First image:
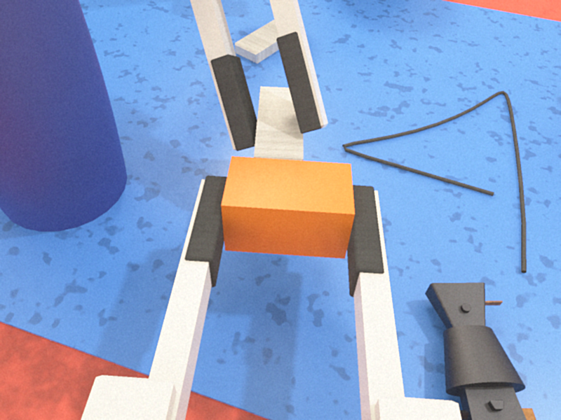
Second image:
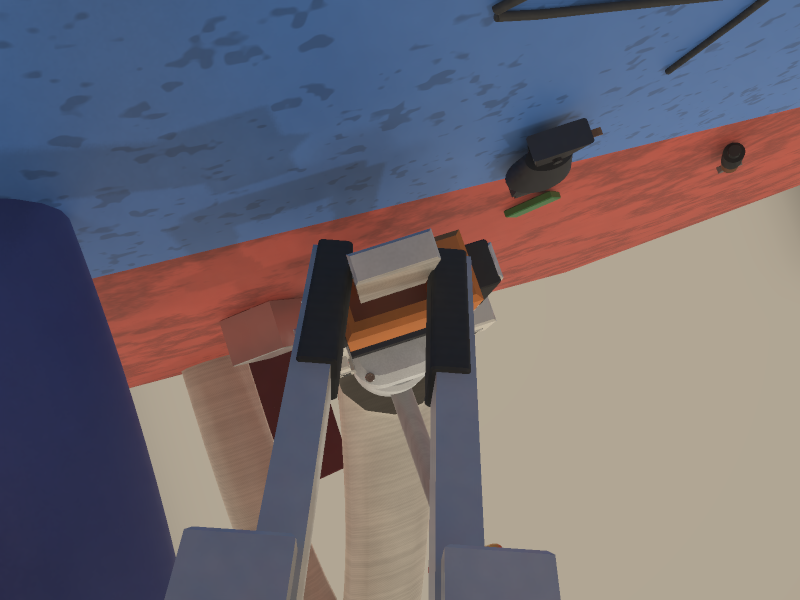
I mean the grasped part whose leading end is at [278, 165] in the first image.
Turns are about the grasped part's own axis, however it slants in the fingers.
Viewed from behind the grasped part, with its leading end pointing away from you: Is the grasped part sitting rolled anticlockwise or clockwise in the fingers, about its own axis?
anticlockwise
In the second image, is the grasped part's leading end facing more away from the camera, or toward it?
away
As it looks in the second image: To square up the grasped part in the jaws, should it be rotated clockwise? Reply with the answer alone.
yes
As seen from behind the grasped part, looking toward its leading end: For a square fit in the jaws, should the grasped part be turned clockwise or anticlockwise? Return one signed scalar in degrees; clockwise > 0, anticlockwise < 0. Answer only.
22
